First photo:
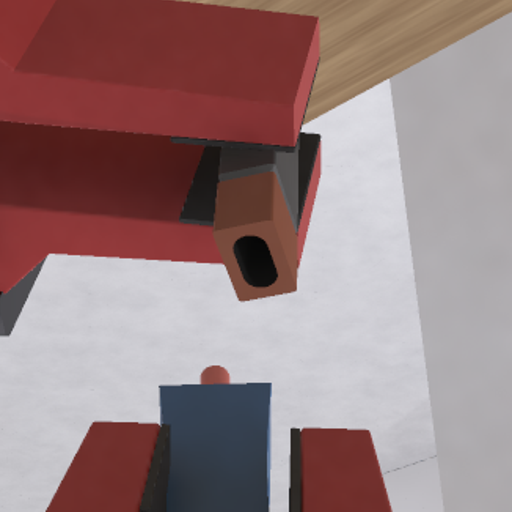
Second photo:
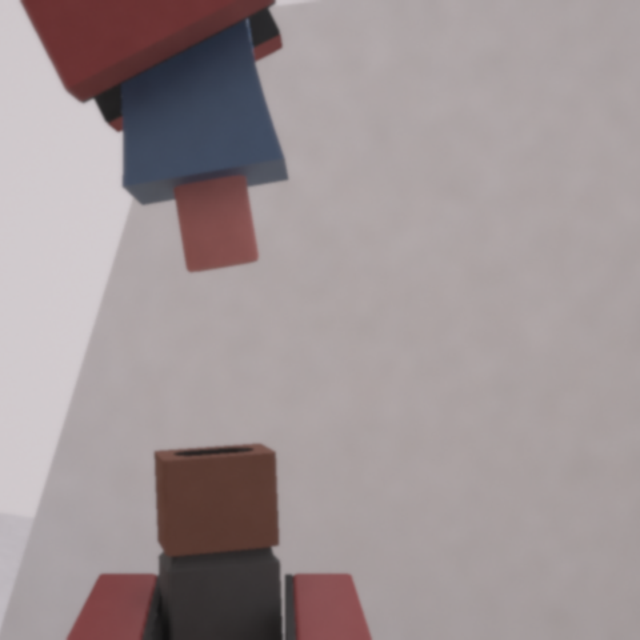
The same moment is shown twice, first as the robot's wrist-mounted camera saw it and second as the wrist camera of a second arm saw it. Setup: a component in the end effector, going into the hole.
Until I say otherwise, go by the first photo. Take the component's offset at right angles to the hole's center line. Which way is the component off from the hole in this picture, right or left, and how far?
Left, 3.4 mm
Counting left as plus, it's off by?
3.4 mm
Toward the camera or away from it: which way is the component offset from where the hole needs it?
Away
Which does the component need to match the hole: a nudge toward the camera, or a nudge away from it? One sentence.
It needs a nudge toward the camera.
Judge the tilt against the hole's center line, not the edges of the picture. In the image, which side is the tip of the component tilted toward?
Left
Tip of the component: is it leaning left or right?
Left.
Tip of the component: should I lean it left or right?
Right.
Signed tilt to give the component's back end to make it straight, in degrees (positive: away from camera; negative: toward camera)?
+8°
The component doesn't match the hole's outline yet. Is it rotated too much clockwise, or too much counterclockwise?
It's rotated too much clockwise.
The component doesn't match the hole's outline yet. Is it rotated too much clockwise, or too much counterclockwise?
It's rotated too much clockwise.
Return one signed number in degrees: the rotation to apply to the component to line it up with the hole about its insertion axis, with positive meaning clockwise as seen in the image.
-16
